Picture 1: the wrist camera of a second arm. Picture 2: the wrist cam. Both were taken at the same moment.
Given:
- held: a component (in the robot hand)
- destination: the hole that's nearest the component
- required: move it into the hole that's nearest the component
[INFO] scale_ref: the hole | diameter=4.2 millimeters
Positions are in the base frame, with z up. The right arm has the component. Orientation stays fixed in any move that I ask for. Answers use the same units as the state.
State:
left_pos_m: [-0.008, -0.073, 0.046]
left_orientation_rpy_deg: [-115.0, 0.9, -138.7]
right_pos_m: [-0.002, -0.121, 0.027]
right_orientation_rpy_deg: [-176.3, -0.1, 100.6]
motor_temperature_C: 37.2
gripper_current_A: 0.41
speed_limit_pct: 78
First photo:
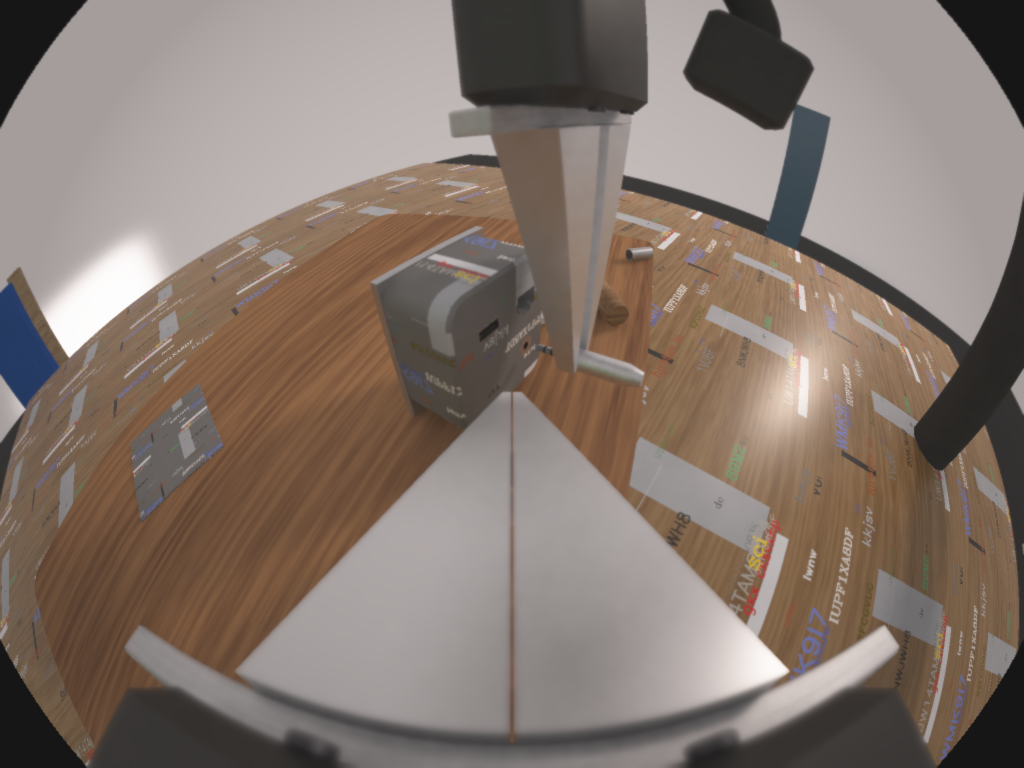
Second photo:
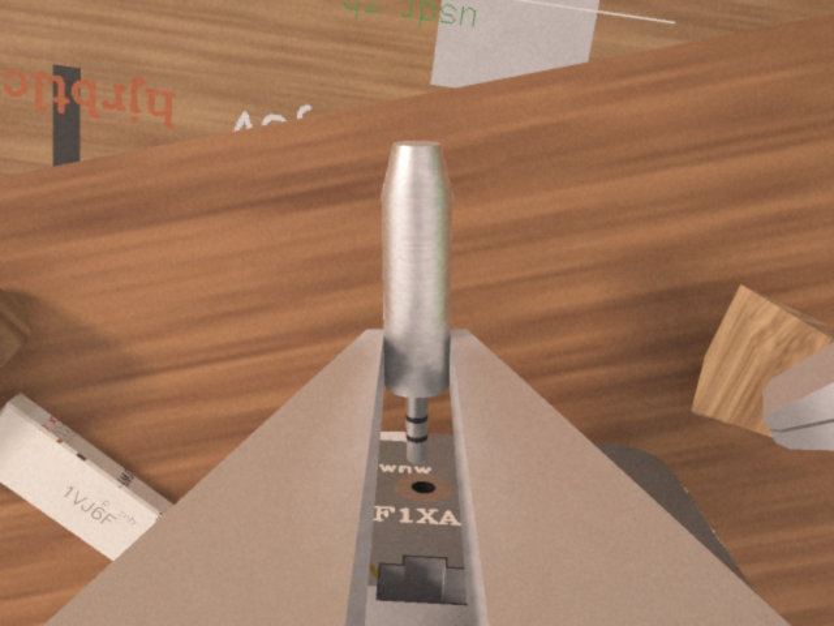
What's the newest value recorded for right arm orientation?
[-176.3, -0.1, 100.6]
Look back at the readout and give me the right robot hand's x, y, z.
[-0.002, -0.121, 0.027]
